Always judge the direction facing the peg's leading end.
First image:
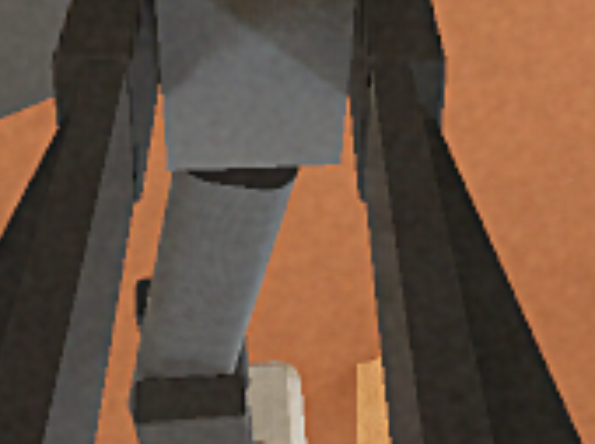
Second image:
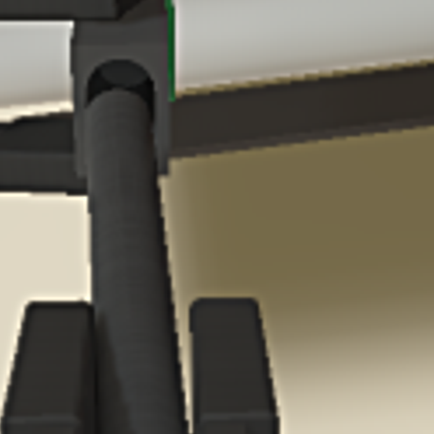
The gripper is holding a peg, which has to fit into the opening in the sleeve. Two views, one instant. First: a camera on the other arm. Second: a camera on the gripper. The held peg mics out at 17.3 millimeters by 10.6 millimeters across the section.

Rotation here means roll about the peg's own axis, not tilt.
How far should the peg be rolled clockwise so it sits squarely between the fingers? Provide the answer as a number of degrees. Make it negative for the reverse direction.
-6

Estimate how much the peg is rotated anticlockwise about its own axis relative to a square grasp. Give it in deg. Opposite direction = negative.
-6

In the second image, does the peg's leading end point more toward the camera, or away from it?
away
